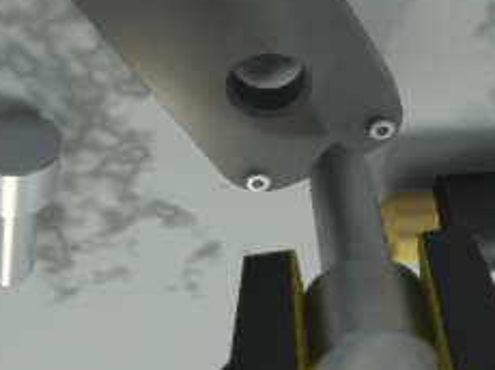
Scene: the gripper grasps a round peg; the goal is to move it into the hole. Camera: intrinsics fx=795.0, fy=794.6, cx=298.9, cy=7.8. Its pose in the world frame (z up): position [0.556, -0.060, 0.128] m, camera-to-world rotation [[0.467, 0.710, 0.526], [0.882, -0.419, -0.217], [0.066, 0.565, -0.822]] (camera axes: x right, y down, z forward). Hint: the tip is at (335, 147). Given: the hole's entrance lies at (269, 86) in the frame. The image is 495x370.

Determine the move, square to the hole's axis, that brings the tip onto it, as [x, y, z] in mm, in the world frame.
[-17.2, -4.3, 0.0]
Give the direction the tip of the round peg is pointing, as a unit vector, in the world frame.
[0.02, -0.04, -1.00]
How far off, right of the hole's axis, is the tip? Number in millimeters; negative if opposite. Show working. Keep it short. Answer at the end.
Tip at (335, 147), hole at (269, 86)
Gap along the axis ≈ 2.6 mm
Pushed straight in, it lands at (333, 137)
Its miss has a component of 58.9 px right
Scale that way ≈ 5.47 px/mm
Offset = 58.9 / 5.47 = 10.8 mm
=> 10.8
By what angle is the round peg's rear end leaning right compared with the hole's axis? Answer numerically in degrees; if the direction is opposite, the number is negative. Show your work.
Tip at (335, 147)
30 mm back along its center line: (359, 280)
If it were straight, that would be at (355, 285)
The difference has a component of 4.6 px right
At about 6.5 px/mm, that's 4.6 / 6.5 = 0.7 mm
Its rear end leans asin(0.7 / 30) = 1° that way, so its tip points left
=> 1
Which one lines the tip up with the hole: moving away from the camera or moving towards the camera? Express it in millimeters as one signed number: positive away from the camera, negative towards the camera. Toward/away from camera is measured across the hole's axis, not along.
-14.1
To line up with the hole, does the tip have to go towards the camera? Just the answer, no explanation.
Yes
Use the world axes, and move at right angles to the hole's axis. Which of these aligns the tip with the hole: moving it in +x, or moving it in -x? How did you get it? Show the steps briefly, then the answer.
Move right ≈ -10.8 mm, along [0.40, 0.92, 0.00]
Move away from the camera ≈ -14.1 mm, along [0.92, -0.40, 0.00]
x: -10.8 × 0.4 + -14.1 × 0.92 = -17.3 mm
=> -x
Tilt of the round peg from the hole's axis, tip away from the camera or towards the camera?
Away
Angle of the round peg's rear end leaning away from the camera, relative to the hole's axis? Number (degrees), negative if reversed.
-2
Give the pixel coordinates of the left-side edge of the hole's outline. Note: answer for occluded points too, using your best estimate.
(232, 90)
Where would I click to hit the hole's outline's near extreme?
(265, 57)
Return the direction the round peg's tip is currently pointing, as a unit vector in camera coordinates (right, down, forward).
[-0.09, -0.53, 0.84]
